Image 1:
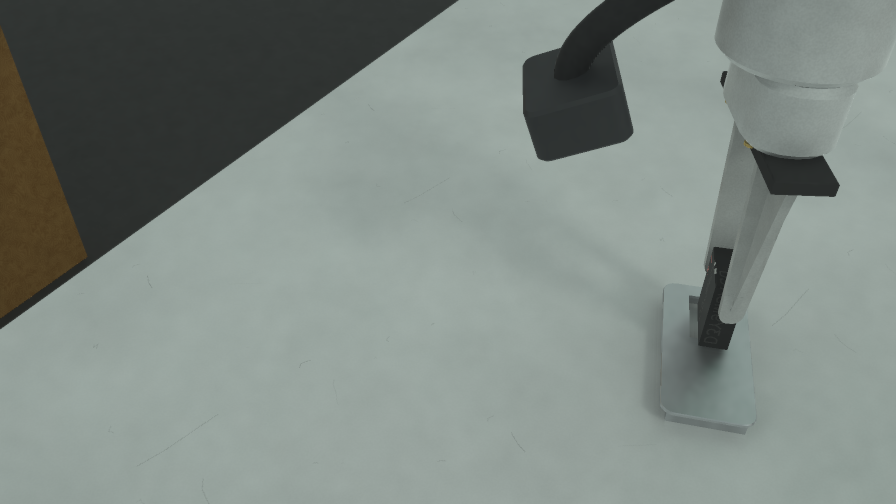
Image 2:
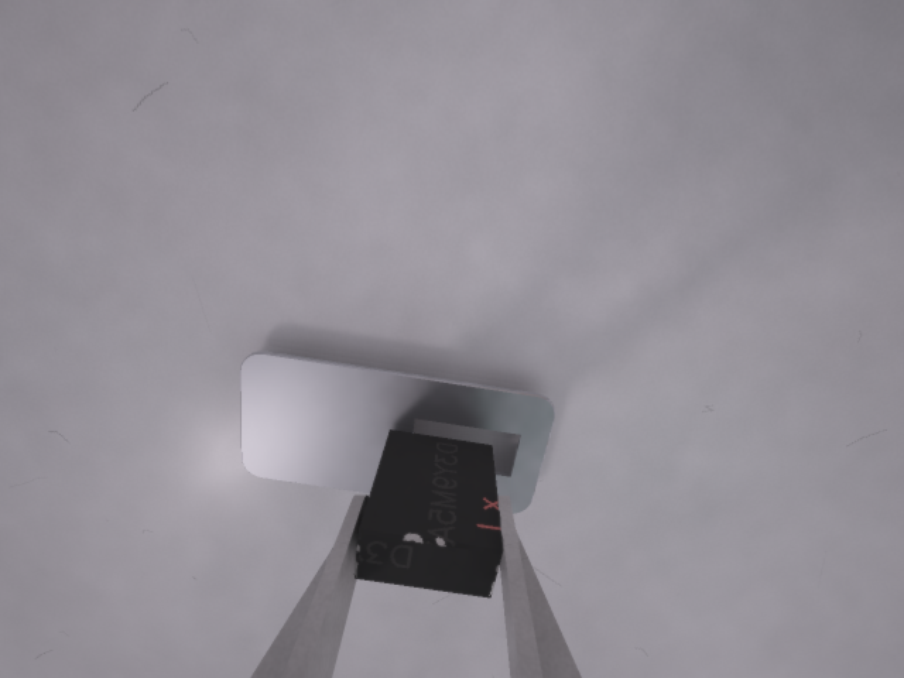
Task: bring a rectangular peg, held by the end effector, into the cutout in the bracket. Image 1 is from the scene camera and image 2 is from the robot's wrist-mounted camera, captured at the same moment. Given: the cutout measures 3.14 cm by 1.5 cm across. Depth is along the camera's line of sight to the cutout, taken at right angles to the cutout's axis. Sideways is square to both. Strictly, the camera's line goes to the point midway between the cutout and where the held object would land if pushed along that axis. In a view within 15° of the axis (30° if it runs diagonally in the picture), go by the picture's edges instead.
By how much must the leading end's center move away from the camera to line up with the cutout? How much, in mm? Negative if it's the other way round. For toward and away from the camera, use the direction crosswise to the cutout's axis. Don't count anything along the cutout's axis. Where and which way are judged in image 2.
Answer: -2
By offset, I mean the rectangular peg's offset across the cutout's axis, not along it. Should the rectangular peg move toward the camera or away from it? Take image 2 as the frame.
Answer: toward
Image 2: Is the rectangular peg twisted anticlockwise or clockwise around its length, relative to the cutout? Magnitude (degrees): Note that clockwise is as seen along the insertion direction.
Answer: 0.0 deg
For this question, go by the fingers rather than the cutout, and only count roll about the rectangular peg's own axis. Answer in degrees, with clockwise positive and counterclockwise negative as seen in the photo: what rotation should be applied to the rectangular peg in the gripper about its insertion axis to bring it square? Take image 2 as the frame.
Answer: -9.7°
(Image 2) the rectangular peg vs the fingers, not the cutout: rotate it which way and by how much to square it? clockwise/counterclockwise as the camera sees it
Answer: counterclockwise, 9.7°
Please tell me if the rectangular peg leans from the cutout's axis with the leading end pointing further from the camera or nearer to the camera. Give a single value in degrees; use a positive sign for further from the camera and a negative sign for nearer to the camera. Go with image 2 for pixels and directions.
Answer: 0.2
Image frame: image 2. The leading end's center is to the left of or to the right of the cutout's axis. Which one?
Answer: Left
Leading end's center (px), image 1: [711, 327]
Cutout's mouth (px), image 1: [704, 317]
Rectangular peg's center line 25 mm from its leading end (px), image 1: [723, 290]
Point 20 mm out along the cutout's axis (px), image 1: [713, 288]
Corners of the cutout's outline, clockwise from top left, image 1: [689, 295], [718, 299], [720, 342], [689, 337]
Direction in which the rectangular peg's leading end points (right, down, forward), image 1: [0.00, 0.76, 0.65]
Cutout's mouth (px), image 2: [464, 448]
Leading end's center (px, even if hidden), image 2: [437, 455]
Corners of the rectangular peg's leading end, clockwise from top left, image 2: [392, 430], [489, 445], [481, 480], [387, 465]
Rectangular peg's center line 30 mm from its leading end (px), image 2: [430, 533]
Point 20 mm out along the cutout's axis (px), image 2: [464, 494]
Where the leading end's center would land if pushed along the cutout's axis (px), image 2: [438, 453]
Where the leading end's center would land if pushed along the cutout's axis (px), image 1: [711, 328]
